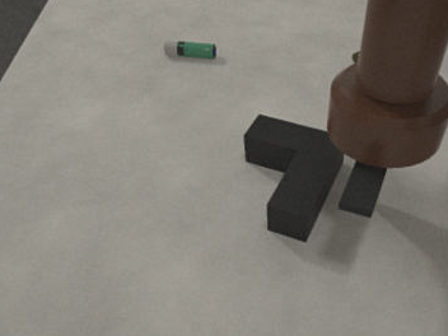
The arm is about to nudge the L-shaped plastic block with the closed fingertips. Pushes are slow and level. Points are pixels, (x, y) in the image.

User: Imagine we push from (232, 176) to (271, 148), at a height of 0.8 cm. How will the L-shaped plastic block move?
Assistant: It slides, and turns clockwise by about 25° (seen from above).
